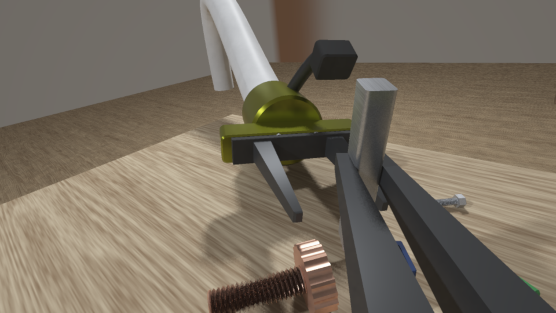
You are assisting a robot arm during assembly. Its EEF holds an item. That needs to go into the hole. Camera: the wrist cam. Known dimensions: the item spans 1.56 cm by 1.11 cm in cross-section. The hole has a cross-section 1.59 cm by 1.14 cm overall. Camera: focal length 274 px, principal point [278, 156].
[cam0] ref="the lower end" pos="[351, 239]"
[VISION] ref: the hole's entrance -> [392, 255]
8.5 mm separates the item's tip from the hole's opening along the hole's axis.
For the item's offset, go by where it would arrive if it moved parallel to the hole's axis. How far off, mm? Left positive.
20 mm
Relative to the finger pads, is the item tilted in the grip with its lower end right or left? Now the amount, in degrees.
2 degrees right
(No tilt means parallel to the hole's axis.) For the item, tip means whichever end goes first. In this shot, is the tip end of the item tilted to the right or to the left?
It's tilted to the left.
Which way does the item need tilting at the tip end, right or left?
Right
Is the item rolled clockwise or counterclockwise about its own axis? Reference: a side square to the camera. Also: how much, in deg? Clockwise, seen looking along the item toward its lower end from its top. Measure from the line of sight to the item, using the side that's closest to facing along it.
19 degrees counterclockwise
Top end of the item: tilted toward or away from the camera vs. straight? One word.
toward
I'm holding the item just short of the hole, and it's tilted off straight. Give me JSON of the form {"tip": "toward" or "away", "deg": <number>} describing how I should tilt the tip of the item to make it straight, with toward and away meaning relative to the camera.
{"tip": "toward", "deg": 3}
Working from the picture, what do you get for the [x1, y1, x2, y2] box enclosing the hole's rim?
[376, 243, 410, 268]
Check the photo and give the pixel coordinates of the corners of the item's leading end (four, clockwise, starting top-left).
[337, 229], [358, 228], [366, 252], [343, 252]
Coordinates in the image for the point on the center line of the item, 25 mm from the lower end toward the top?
[357, 202]
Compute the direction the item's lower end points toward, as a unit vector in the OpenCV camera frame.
[0.03, 0.86, 0.52]
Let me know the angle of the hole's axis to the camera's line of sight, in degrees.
45
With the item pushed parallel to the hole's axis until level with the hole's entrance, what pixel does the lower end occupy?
[351, 252]
